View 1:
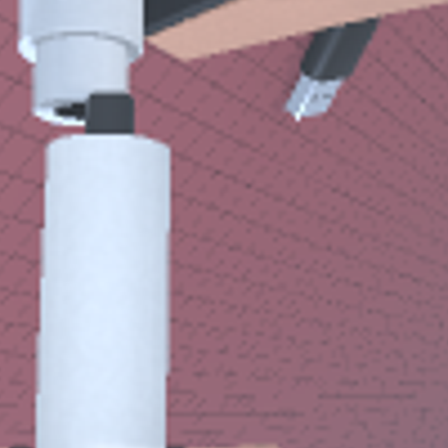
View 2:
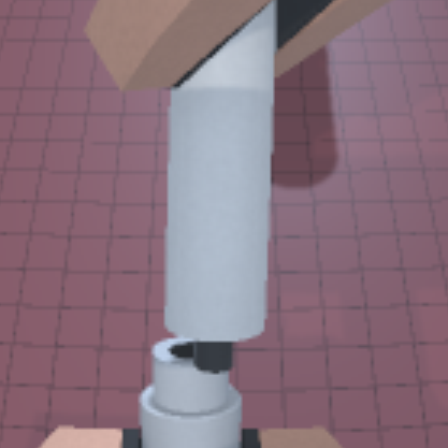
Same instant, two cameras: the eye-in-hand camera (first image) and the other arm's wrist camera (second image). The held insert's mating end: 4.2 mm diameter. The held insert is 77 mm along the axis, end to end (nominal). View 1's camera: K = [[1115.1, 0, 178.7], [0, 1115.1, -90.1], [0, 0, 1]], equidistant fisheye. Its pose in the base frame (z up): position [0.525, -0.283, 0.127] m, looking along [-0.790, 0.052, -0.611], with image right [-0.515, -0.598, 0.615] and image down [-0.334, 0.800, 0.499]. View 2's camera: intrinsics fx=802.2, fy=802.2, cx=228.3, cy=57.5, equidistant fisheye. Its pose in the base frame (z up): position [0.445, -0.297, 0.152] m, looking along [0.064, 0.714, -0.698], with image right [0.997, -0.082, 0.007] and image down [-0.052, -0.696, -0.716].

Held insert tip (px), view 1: x=110, y=98
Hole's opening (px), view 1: x=80, y=112
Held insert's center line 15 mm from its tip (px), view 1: x=105, y=269
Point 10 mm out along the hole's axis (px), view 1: x=80, y=220
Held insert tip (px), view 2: x=213, y=366
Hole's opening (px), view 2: x=190, y=350
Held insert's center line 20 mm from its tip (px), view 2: x=219, y=181
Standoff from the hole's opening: 0.02 cm
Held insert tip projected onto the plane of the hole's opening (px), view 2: x=213, y=367
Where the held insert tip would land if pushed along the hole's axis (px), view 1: x=110, y=95

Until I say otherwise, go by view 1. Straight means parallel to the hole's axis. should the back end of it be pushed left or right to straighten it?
right

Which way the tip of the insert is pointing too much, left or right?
It points too much to the right.

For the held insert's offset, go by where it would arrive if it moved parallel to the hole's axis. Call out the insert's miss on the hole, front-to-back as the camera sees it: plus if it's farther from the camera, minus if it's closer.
-4.7 mm
